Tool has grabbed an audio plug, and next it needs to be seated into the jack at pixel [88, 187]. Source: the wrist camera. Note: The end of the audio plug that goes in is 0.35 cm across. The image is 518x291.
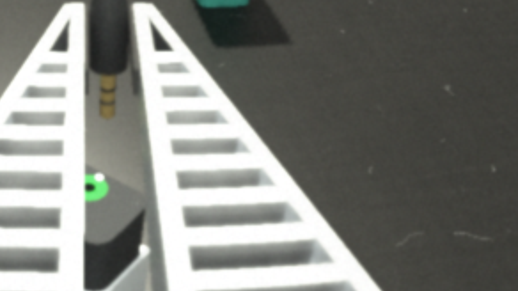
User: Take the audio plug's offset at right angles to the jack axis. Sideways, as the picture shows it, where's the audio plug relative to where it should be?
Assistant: Too far right
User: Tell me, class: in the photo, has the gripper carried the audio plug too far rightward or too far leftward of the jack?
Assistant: It has carried it too far rightward.
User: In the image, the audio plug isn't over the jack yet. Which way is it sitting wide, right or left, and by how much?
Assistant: Right, 3.5 mm
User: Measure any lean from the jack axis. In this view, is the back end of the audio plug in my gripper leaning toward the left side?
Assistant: Yes
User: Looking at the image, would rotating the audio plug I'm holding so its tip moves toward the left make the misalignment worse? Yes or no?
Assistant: No
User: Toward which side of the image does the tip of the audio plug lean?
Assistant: Right
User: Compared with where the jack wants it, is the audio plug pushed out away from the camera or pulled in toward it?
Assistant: Pulled in
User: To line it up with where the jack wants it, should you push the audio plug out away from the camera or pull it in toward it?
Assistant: Push out
